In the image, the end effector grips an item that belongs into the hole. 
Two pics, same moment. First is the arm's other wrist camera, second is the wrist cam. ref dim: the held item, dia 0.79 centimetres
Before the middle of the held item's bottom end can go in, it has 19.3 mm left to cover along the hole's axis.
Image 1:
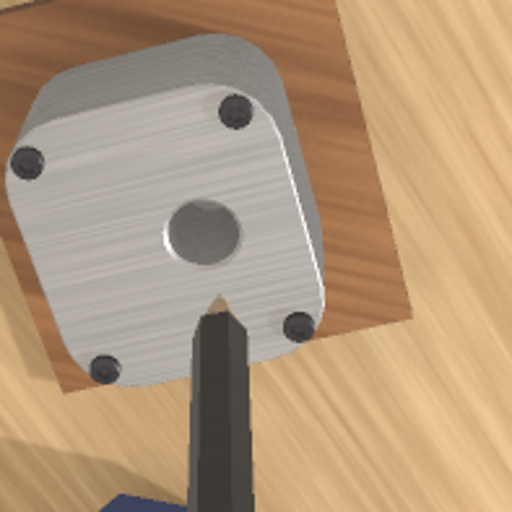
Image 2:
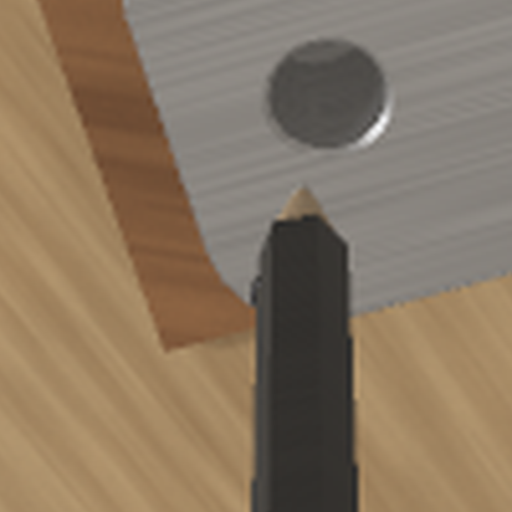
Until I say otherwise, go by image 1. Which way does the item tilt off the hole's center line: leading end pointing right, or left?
Left
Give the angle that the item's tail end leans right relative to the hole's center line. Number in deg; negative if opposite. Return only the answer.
3
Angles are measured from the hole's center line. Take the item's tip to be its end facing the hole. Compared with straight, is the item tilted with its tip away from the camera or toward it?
It's tilted with its tip away from the camera.
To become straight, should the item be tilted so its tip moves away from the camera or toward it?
It should be tilted so its tip moves toward the camera.
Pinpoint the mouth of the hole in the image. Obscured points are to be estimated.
[203, 235]
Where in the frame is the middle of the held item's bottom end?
[219, 296]
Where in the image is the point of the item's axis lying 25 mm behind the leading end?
[219, 382]
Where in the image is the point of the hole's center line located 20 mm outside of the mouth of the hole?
[195, 295]
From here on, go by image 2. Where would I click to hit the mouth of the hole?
[328, 98]
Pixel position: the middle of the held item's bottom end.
[302, 185]
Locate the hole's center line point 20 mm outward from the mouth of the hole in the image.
[342, 191]
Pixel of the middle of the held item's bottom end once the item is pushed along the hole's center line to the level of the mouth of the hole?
[291, 96]
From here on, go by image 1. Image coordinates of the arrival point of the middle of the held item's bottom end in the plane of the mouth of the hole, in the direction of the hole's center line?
[225, 237]
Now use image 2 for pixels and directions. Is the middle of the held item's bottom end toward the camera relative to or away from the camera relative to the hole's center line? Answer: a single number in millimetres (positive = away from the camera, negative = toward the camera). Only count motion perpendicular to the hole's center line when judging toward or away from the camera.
-0.8
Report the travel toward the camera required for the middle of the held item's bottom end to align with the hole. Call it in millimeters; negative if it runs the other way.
-0.8
